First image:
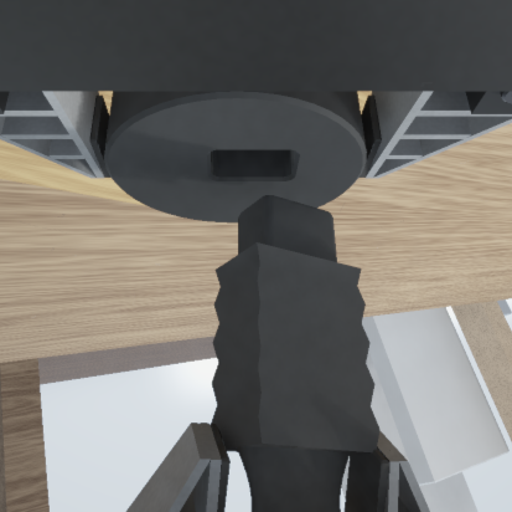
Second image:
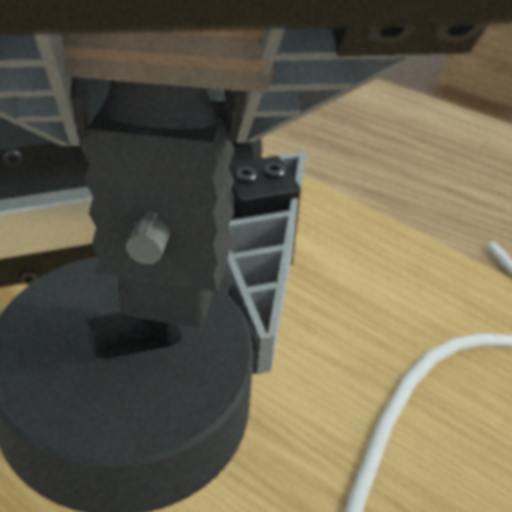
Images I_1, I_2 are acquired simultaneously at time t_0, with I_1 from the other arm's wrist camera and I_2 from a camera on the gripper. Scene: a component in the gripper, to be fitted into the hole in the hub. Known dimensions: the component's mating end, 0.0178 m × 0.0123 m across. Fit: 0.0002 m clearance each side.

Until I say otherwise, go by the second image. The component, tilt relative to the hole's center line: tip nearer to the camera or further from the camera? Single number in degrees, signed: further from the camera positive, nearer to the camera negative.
-1

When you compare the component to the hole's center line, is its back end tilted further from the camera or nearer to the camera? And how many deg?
Further, 1°

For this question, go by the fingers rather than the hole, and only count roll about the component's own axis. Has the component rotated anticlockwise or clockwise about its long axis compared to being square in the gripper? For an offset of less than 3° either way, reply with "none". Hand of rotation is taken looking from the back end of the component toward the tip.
Clockwise

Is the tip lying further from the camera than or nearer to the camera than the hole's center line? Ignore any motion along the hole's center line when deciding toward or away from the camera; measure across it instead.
Nearer

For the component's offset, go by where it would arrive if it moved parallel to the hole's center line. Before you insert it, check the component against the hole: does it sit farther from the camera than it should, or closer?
Closer

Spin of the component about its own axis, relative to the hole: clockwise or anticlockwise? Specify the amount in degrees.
Clockwise, 29°

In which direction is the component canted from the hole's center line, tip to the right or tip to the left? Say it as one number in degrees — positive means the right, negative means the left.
2
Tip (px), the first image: [285, 214]
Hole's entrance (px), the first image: [252, 166]
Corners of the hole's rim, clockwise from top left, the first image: [210, 151], [297, 151], [291, 179], [211, 179]
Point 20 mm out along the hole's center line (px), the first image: [254, 254]
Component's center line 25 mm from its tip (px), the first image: [290, 333]
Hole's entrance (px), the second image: [132, 328]
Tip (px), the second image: [167, 301]
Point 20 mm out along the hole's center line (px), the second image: [129, 258]
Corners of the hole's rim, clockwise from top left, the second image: [87, 315], [165, 300], [180, 342], [97, 358]
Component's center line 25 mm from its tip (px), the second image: [163, 203]
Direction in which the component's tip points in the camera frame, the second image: [0.05, 0.88, 0.47]
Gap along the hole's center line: 10 mm
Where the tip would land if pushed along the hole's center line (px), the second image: [167, 334]
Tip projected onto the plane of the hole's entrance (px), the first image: [283, 174]
